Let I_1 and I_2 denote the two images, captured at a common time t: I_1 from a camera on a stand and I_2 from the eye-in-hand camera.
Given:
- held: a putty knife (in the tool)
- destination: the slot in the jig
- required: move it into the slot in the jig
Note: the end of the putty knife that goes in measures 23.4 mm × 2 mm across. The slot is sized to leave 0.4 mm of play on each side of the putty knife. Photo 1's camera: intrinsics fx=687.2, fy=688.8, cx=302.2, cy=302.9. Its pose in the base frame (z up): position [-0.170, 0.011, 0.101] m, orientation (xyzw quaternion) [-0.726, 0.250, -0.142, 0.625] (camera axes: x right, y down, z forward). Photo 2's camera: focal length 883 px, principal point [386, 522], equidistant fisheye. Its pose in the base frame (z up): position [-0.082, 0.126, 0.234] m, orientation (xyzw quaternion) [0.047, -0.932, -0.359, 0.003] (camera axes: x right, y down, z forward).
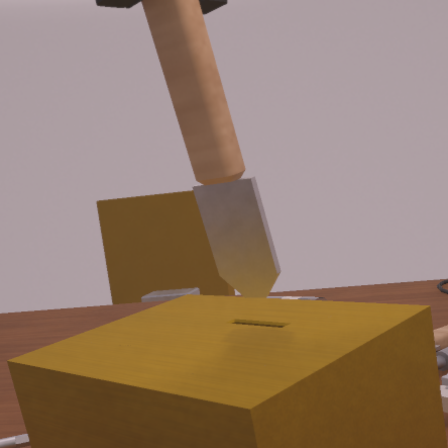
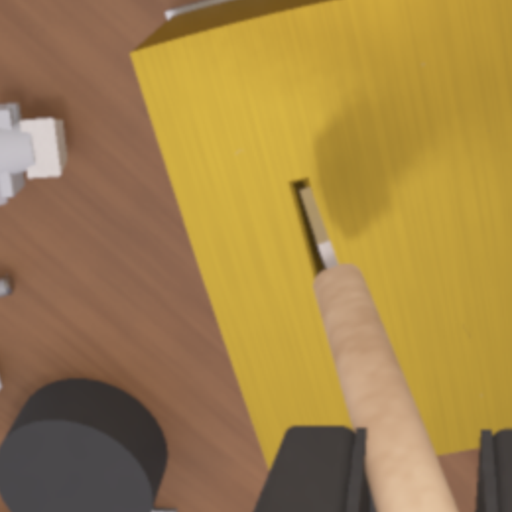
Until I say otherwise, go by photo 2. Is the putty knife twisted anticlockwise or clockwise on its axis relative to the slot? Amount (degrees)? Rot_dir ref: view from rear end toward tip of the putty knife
5 degrees anticlockwise
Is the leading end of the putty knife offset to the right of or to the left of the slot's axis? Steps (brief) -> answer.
Tip at [319, 227], slot at [312, 233]
Gap along the axis ≈ 9.6 mm
Pushed straight in, it lands at [319, 210]
Its miss has a component of 6.5 px to the right
Scale that way ≈ 4.65 px/mm
Offset = 6.5 / 4.65 = 1.4 mm
Answer: right
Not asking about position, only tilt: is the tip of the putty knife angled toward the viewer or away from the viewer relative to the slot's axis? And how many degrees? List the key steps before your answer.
If it were straight, the putty knife would be seen about 22° from end-on
It's seen about 21° from end-on
Its rear end leans 22 - 21 = 1° toward the viewer, so its tip points away from the viewer
Answer: 1 degree away
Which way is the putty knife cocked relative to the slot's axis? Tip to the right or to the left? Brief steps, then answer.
Tip at [319, 227]
50 mm back along its center line: [357, 337]
If it were straight, that would be at [316, 346]
The difference has a component of 41.0 px to the right
At about 6.42 px/mm, that's 41.0 / 6.42 = 6.4 mm
Its rear end leans asin(6.4 / 50) = 7° that way, so its tip points to the left
Answer: left
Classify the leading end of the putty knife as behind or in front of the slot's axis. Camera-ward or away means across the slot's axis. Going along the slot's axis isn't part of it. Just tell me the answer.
in front
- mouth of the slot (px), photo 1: [257, 323]
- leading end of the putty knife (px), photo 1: [256, 297]
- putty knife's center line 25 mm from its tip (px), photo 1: [234, 221]
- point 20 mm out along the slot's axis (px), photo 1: [245, 262]
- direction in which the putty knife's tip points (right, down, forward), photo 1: [0.25, 0.91, 0.33]
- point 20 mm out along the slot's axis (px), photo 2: [310, 271]
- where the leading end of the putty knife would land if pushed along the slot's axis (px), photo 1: [261, 326]
